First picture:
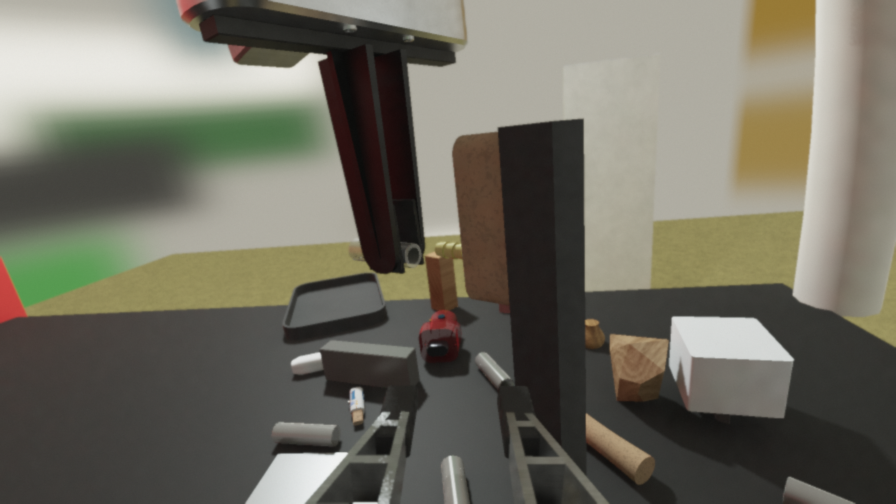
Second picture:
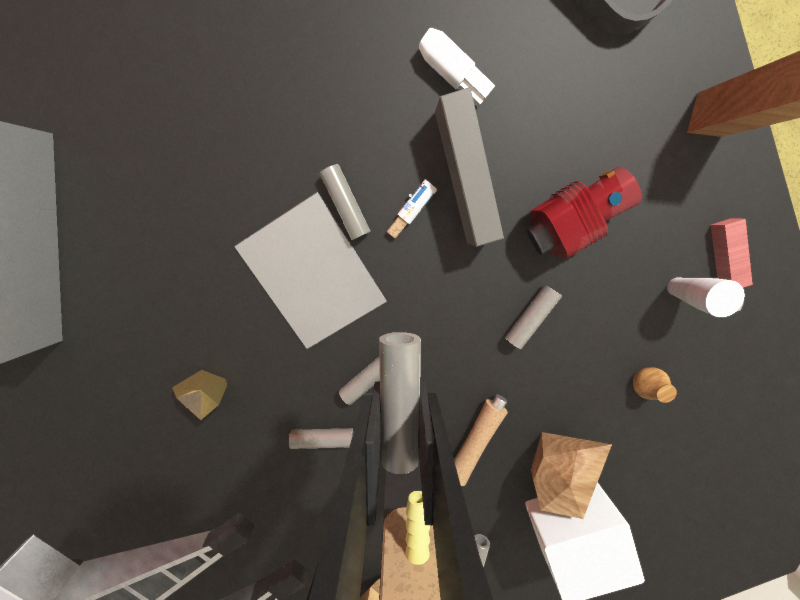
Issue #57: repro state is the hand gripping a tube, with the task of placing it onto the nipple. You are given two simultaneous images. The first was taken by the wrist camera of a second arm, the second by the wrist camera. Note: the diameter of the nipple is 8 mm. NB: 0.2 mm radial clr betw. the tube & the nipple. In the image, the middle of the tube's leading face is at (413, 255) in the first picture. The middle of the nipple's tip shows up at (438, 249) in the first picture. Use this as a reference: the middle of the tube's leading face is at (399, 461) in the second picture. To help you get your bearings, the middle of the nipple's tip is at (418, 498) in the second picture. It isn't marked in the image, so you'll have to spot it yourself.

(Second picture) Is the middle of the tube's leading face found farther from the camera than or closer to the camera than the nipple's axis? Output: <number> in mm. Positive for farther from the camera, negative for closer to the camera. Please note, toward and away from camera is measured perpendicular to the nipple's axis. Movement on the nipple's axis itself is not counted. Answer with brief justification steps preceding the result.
The second picture: leading end at (399, 461), nipple at (418, 498)
The first picture: leading end at (413, 255), nipple at (438, 249)
Let g be the gap along the axis, d the offset away from the second picture's camera, and s the offset to the right in the second picture
s ≈ -6.0 mm
In the second picture it looks 10.1 mm out along the axis: 0.74 g + 0.67 d + 0.02 s = 10.1
In the first picture it looks 4.4 mm across the axis (down is positive): 0.93 d - 0.36 s = 4.4
Solving: g = 11.6 mm, d = 2.4 mm
So: 2.4
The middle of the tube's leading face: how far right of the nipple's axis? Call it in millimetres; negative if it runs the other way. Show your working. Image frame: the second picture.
Leading end at (399, 461), nipple at (418, 498)
Gap along the axis ≈ 11.6 mm
Pushed straight on, it lands at (399, 492)
Its miss has a component of 18.3 px left
Scale that way ≈ 3.07 px/mm
Offset = 18.3 / 3.07 = 6.0 mm
So: -6.0
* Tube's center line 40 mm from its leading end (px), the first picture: (359, 249)
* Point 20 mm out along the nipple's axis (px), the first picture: (408, 246)
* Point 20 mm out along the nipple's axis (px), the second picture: (419, 443)
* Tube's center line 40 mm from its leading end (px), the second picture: (399, 343)
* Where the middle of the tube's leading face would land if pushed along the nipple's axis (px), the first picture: (431, 257)
